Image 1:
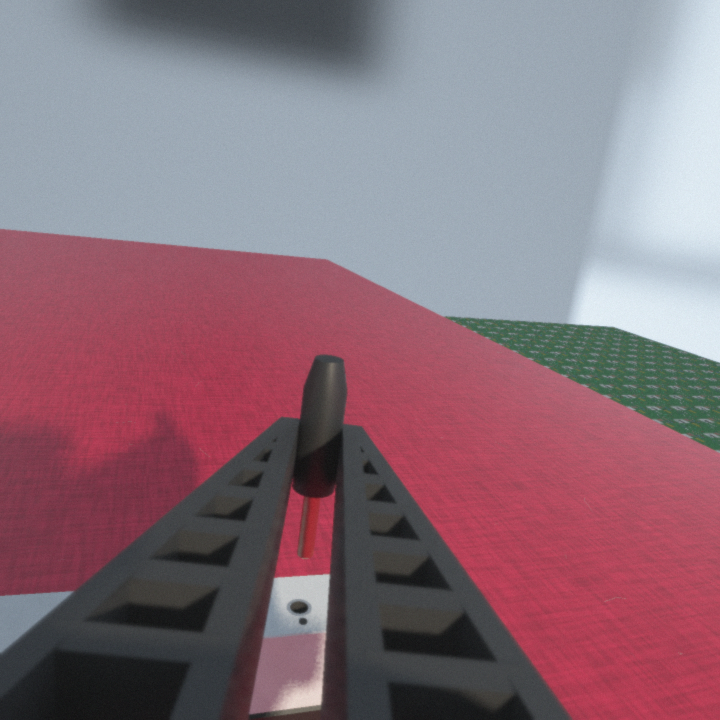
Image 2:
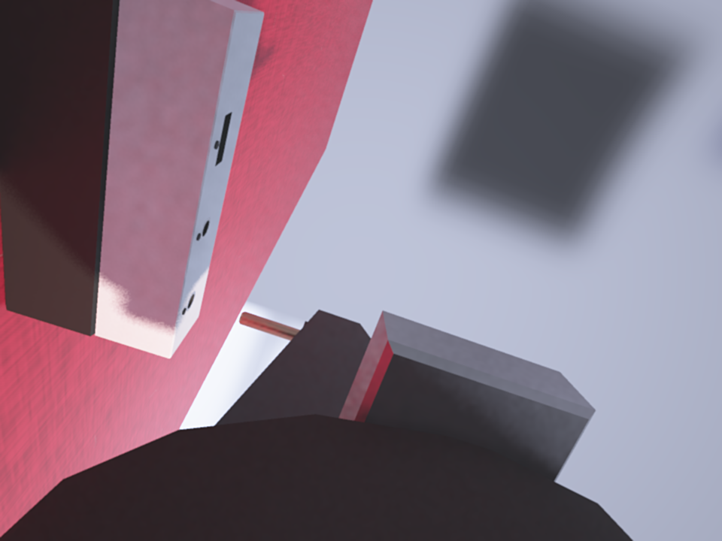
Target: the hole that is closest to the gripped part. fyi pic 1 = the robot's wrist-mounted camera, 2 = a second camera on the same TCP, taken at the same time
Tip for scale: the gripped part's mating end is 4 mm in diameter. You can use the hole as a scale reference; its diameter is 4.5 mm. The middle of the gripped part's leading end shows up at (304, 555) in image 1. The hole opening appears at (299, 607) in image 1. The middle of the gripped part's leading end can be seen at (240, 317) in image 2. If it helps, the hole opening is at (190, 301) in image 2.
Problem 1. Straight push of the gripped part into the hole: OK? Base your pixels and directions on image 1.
Yes. It's lined up and straight, so push it straight in.
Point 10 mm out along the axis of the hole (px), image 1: (303, 572)
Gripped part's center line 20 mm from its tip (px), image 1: (314, 479)
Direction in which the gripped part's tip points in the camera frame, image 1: [-0.13, 0.96, 0.25]
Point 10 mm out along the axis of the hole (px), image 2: (224, 312)
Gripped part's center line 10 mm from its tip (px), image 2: (273, 328)
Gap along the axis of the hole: 14.6 mm
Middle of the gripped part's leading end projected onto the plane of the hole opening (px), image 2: (190, 300)
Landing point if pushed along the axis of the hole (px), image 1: (298, 607)
